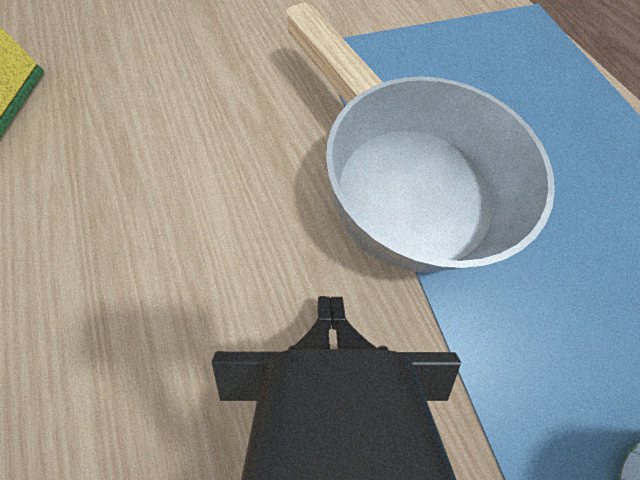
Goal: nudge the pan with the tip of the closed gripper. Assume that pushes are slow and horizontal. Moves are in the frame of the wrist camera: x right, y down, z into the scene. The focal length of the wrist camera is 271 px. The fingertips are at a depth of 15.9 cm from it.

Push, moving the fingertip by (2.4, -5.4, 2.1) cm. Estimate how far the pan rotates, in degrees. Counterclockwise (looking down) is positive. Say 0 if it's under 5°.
-6

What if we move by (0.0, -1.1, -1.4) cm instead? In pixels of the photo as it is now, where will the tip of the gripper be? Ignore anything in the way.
(331, 286)
